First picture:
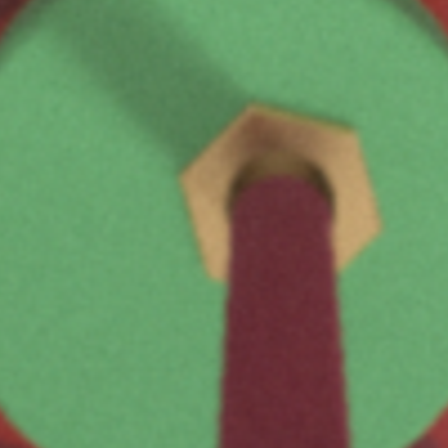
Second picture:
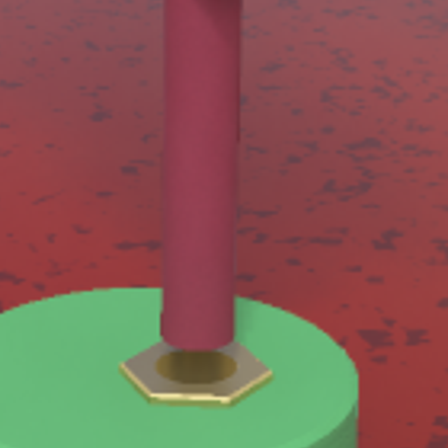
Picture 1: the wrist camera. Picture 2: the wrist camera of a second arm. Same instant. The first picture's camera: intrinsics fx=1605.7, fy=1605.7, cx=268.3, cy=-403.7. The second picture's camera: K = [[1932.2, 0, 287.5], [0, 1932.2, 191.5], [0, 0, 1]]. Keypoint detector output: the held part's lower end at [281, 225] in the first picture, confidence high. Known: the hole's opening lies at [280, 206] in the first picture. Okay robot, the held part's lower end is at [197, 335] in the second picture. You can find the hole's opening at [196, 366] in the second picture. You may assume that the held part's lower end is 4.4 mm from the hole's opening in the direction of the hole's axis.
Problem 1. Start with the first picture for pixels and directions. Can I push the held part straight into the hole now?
Yes. It's lined up and straight, so guide it straight in.
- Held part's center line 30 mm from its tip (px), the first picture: [283, 404]
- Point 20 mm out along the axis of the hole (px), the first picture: [283, 311]
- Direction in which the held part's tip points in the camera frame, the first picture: [0.00, -0.05, 1.00]
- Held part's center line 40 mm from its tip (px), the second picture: [202, 32]
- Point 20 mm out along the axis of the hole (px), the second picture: [198, 221]
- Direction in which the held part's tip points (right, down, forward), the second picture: [-0.03, 0.94, 0.34]
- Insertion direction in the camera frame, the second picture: [-0.03, 0.94, 0.35]
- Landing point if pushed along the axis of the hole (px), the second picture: [197, 365]
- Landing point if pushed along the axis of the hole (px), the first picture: [280, 205]
